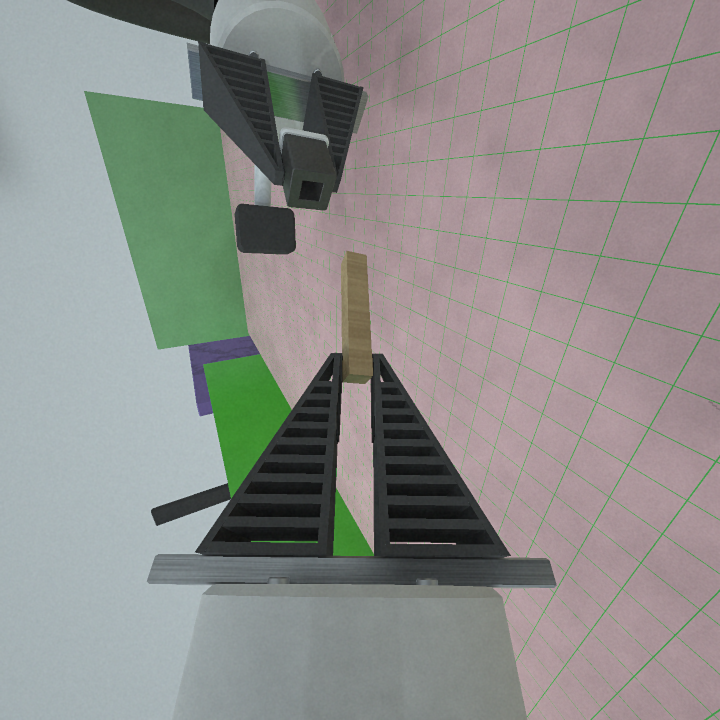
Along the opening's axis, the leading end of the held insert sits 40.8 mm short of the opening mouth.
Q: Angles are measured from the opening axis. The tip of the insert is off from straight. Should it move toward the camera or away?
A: toward
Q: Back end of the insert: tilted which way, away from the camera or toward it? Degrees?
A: Toward the camera, 4°
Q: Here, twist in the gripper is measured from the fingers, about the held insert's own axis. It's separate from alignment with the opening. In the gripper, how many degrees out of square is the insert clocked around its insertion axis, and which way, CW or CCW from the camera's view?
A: 18° CW
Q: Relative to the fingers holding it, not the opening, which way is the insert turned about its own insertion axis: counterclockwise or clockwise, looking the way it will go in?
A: Clockwise
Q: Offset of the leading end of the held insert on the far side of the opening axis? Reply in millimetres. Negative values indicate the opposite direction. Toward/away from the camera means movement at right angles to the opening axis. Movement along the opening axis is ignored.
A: 5
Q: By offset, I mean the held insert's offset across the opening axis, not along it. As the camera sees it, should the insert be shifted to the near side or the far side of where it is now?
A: the near side
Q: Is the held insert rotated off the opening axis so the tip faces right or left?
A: right
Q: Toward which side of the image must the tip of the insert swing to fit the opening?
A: Left
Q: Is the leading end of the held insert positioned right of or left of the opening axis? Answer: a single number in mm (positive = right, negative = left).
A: 10
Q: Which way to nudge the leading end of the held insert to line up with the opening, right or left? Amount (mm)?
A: left, 10 mm
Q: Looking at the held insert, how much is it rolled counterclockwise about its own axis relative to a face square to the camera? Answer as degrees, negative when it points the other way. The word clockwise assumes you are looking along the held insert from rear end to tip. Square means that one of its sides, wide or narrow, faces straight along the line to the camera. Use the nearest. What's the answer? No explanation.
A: -19
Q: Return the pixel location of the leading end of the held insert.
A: (353, 259)
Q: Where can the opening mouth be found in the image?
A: (311, 191)
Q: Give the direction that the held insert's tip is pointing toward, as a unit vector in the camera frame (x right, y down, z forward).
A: [-0.03, -0.91, 0.40]
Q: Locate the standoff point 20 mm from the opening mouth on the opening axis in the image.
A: (319, 222)
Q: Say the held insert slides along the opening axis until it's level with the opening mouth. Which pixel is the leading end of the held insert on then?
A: (333, 194)
